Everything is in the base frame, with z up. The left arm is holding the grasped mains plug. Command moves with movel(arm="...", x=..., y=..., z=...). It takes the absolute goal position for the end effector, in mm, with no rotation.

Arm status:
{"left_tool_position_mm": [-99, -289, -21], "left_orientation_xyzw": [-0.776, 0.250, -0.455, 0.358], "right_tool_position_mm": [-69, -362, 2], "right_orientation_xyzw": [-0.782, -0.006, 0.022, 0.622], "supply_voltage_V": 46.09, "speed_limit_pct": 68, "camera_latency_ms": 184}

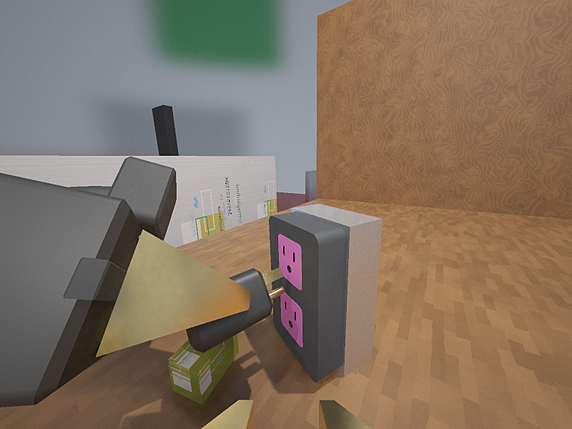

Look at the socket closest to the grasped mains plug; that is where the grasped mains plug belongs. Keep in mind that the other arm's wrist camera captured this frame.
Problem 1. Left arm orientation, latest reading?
[-0.776, 0.250, -0.455, 0.358]
